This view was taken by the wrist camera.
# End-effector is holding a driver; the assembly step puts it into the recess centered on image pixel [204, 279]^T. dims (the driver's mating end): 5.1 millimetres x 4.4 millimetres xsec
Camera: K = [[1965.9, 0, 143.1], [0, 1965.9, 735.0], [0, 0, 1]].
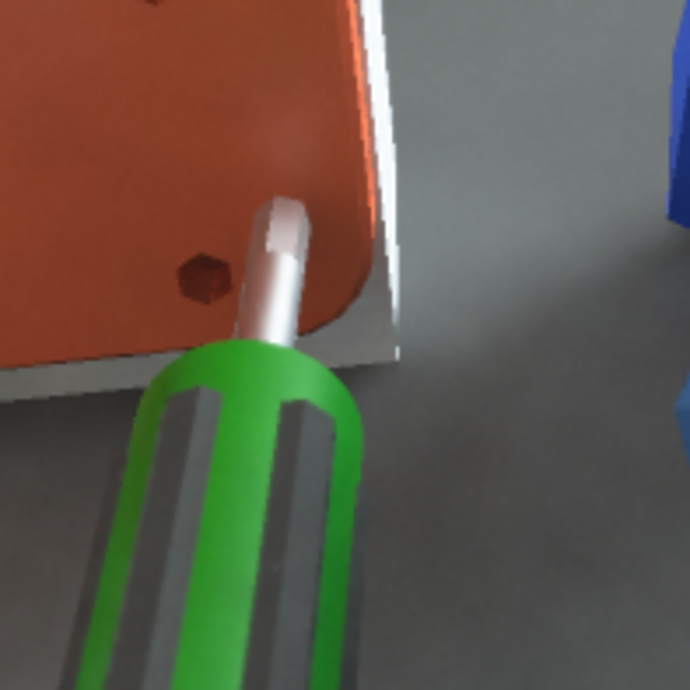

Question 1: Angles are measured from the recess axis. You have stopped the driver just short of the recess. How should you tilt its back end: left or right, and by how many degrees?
Right, 3°
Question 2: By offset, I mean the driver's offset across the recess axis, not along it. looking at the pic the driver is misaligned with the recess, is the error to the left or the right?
to the right
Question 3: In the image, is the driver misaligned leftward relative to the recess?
No
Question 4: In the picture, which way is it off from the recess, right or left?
right
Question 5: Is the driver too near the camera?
Yes
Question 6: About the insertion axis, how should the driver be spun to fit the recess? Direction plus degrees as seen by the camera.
CW 8°
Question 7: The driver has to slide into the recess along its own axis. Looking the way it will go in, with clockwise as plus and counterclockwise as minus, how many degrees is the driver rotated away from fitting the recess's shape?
-8°
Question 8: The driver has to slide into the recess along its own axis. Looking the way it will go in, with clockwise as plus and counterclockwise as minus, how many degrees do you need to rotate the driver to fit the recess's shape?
+8°
